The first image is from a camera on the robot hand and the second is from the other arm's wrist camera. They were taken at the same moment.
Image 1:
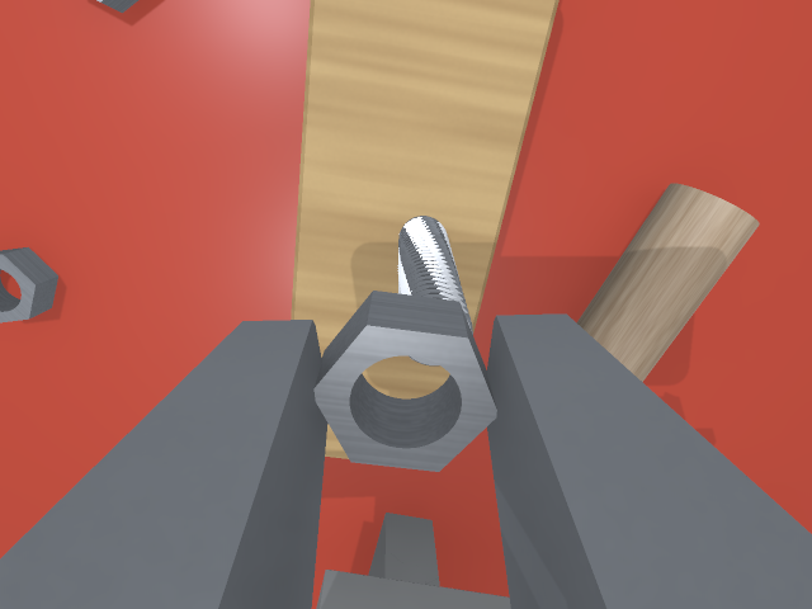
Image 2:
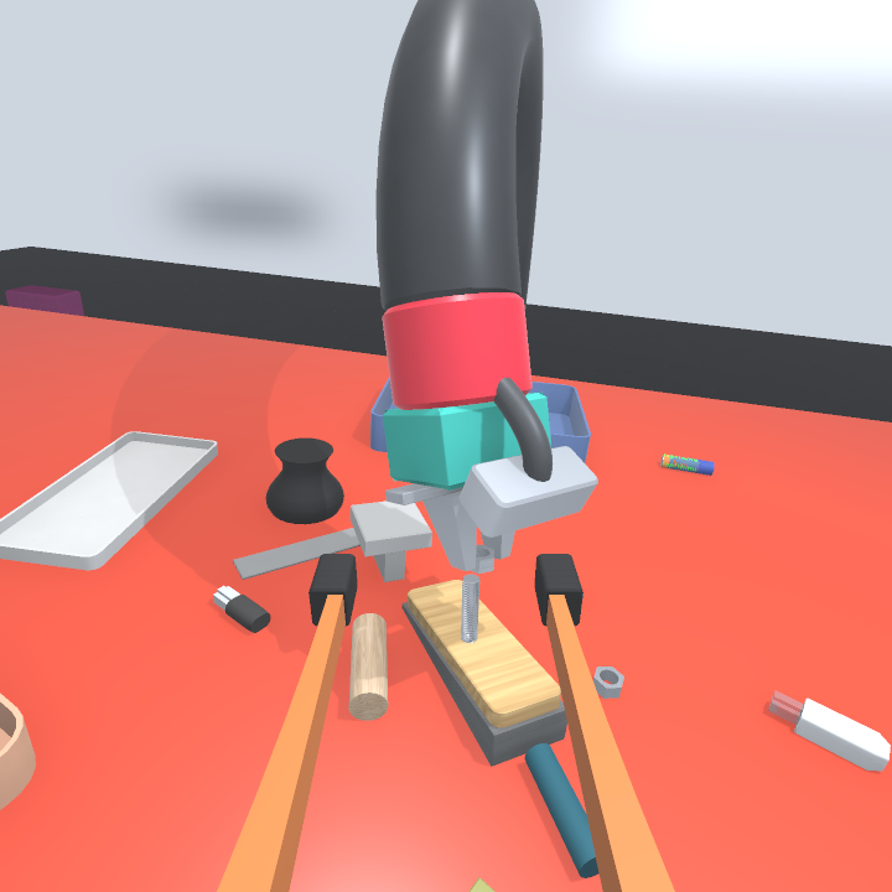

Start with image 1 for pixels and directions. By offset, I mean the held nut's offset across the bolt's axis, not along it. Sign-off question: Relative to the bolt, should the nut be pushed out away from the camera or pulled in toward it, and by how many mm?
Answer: Out away from the camera, 1.7 mm
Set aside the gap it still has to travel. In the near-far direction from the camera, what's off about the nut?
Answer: It's too near the camera.
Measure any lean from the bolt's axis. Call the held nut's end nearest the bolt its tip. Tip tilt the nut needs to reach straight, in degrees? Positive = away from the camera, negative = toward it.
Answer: -2°
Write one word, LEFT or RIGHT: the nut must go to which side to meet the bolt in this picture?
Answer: RIGHT
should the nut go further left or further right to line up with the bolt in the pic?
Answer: further right
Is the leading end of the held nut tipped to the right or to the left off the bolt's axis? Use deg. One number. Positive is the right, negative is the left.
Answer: 1
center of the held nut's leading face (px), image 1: (406, 359)
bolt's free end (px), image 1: (436, 336)
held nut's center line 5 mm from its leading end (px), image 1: (405, 383)
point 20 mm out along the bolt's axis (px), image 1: (451, 446)
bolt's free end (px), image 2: (471, 578)
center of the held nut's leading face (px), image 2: (478, 565)
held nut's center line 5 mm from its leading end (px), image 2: (479, 557)
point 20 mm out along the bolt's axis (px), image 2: (472, 546)
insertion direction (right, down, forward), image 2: [-0.02, 0.95, 0.31]
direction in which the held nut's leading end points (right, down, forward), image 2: [-0.06, 0.94, 0.33]
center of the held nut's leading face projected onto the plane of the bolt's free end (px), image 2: (478, 577)
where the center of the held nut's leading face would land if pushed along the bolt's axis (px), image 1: (405, 326)
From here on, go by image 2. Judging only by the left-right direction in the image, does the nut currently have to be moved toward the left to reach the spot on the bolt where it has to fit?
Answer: Yes
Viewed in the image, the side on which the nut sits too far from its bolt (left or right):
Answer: Right
